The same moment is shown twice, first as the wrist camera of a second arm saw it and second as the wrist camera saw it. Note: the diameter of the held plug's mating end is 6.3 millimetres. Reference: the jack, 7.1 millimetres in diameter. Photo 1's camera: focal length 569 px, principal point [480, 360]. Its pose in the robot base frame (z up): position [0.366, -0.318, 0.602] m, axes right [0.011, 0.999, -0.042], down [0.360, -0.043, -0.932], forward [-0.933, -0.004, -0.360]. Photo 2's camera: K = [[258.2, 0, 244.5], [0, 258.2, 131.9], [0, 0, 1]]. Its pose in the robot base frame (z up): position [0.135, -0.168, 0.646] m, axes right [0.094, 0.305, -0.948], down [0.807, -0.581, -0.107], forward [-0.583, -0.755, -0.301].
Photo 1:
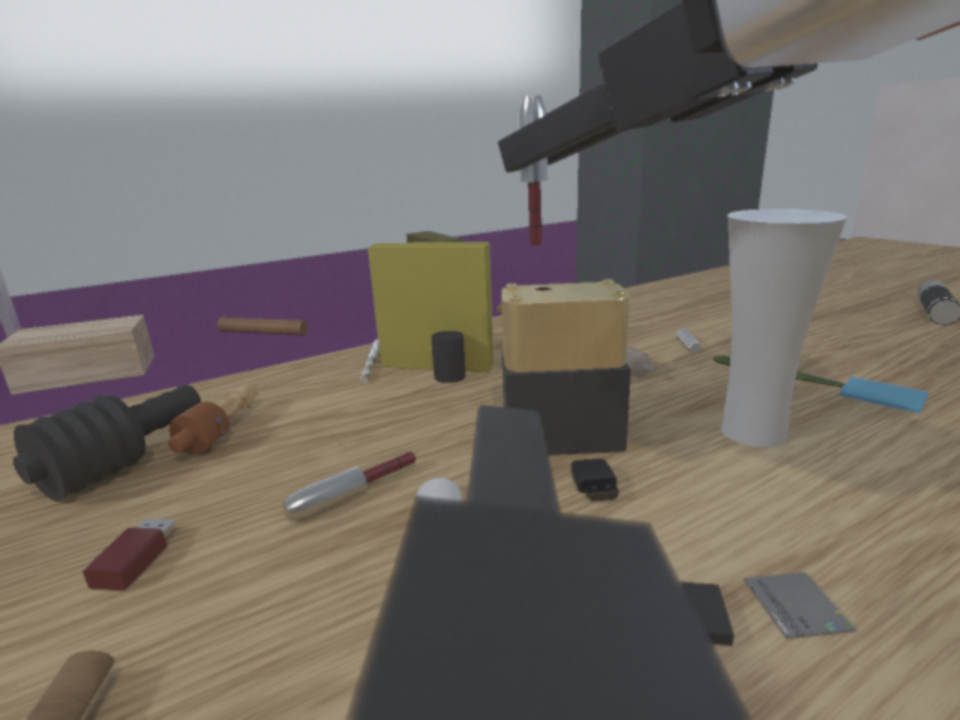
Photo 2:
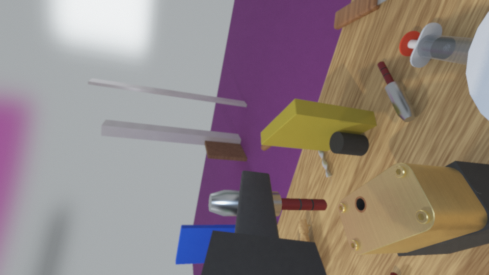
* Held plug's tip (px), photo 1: [536, 244]
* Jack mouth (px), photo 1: [543, 289]
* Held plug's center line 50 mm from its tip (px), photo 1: [532, 135]
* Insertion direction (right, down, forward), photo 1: [0.04, 0.93, 0.36]
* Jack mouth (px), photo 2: [360, 204]
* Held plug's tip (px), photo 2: [324, 204]
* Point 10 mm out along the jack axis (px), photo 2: [346, 204]
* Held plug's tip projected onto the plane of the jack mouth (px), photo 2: [356, 205]
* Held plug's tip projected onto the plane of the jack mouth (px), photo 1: [536, 289]
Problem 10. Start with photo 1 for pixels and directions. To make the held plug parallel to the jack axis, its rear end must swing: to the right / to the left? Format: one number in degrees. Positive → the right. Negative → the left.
1
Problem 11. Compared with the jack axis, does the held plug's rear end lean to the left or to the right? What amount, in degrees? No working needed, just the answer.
Left, 1 degree
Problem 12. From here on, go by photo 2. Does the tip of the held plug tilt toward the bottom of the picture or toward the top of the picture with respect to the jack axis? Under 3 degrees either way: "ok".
ok
